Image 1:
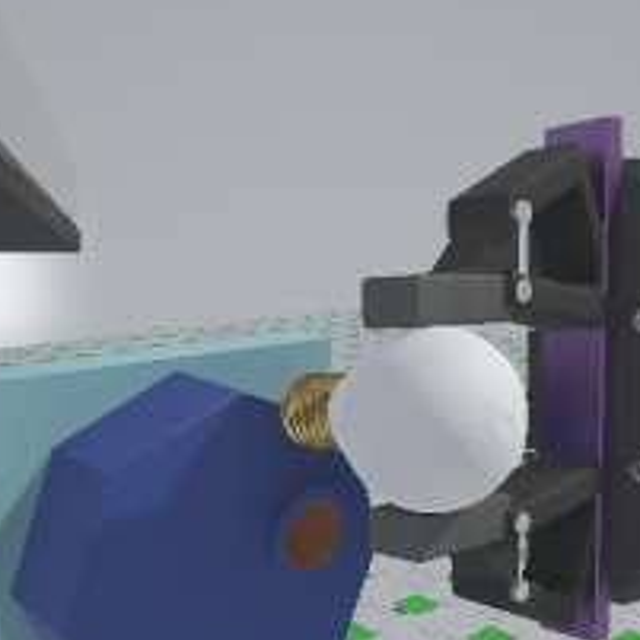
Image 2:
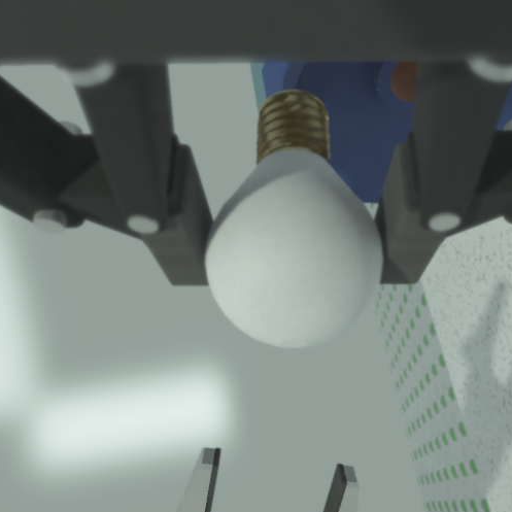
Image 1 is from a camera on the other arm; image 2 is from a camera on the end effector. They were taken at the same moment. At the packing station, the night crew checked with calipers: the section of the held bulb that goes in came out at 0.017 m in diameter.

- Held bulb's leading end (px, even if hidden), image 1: x=308, y=409
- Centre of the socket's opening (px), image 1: x=314, y=535
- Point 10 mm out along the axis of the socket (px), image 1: x=341, y=548
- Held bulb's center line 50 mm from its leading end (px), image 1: x=479, y=424
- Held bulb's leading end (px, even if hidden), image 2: x=292, y=115
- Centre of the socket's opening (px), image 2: x=429, y=71
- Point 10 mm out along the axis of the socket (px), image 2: x=441, y=104
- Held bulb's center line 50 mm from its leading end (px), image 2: x=294, y=313
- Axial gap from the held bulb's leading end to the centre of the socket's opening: 2.2 mm
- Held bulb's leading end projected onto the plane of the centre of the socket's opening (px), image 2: x=291, y=108
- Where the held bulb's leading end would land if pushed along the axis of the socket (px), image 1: x=301, y=407

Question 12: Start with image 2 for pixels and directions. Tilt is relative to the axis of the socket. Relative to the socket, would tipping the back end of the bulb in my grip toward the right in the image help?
Yes

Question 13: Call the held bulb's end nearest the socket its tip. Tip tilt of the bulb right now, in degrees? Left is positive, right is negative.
-8°
